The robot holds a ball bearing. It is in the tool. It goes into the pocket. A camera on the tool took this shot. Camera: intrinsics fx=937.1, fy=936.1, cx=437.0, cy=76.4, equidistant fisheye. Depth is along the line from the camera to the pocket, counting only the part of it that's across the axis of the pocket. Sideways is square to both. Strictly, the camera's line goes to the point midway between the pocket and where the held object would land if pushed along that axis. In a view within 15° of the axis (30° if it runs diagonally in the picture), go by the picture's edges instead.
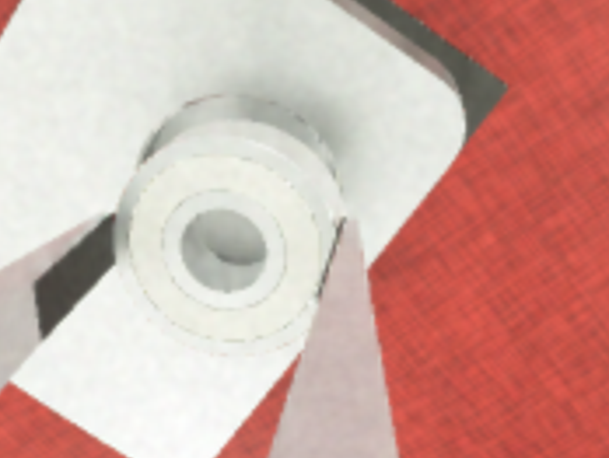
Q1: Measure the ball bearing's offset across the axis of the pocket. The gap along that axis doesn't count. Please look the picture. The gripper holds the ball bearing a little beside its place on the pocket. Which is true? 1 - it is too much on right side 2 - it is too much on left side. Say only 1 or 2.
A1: 1
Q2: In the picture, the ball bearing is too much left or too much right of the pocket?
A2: Too much right
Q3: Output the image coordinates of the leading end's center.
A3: (239, 227)
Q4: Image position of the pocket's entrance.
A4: (236, 196)
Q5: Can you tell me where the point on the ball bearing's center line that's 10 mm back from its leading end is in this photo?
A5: (227, 245)
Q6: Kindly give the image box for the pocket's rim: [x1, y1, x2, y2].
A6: [138, 98, 338, 288]
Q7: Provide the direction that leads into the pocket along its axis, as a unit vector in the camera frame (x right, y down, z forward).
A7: [-0.04, -0.25, 0.97]
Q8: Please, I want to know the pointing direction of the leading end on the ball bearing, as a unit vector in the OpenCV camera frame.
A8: [0.00, -0.15, 0.99]
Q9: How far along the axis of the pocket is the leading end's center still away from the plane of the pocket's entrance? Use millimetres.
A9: 13.3 mm
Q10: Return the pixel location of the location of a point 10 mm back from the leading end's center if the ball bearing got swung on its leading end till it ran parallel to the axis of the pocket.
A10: (230, 250)
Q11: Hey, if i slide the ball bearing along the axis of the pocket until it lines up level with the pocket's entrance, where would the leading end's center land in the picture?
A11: (250, 199)
